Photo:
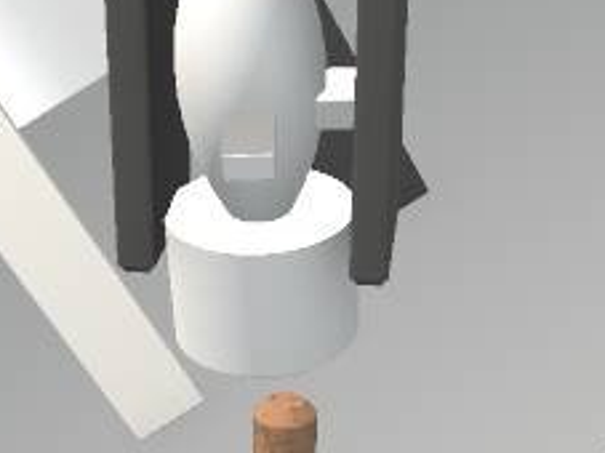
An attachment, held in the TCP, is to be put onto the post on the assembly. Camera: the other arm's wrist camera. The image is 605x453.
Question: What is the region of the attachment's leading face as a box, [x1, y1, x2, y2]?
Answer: [176, 282, 358, 379]

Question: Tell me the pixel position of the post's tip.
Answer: (285, 400)

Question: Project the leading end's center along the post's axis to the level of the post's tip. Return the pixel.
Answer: (267, 405)

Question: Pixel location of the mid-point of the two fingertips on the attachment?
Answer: (265, 243)

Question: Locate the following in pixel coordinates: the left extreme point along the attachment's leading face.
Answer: (176, 332)

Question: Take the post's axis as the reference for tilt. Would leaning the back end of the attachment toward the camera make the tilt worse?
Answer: Yes

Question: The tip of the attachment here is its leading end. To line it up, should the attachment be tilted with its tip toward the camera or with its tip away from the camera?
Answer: Tilt it 6° with its tip toward the camera.

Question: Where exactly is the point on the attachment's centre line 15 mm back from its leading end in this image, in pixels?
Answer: (257, 170)

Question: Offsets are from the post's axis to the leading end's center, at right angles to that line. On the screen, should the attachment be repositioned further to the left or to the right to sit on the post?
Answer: It should be repositioned further to the right.

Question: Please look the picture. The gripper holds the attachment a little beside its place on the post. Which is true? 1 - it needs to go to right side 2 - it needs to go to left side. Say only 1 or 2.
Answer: 1

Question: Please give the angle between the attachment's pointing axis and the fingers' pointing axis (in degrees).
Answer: 7

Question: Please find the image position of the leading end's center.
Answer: (267, 328)

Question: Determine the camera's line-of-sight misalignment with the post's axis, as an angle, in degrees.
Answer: 61

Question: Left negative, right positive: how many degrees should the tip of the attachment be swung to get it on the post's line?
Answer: -3°

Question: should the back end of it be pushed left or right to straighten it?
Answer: right

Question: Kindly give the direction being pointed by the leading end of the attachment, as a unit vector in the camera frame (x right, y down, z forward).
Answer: [0.03, 0.84, 0.54]

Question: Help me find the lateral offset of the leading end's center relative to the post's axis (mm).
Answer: 1.8
